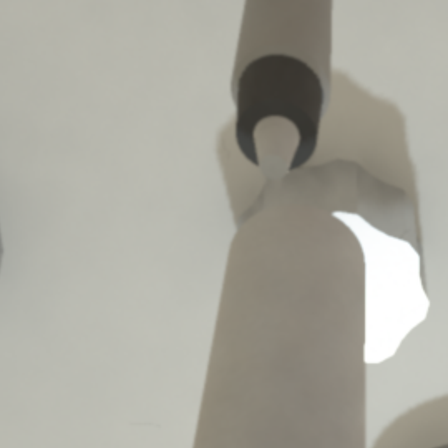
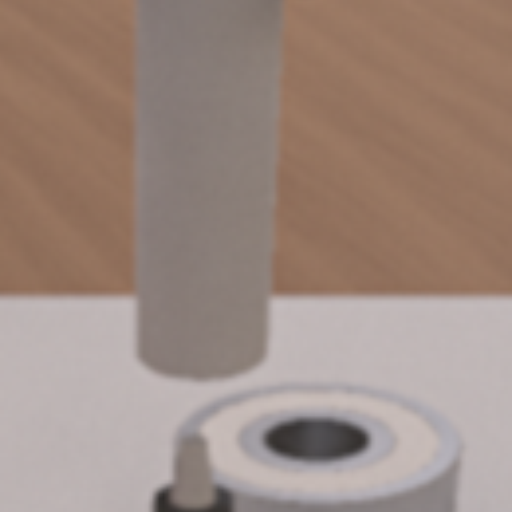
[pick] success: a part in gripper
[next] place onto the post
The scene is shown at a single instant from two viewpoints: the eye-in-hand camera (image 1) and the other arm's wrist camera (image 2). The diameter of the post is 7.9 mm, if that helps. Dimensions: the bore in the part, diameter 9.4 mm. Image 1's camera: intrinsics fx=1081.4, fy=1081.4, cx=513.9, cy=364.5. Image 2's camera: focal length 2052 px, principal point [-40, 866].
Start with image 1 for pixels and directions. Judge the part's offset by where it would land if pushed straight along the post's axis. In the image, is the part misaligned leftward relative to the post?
No
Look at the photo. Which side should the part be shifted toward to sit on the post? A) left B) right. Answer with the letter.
A
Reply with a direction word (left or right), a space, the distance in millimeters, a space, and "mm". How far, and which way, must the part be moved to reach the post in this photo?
left 3 mm
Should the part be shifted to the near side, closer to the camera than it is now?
Yes
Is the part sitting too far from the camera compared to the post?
Yes
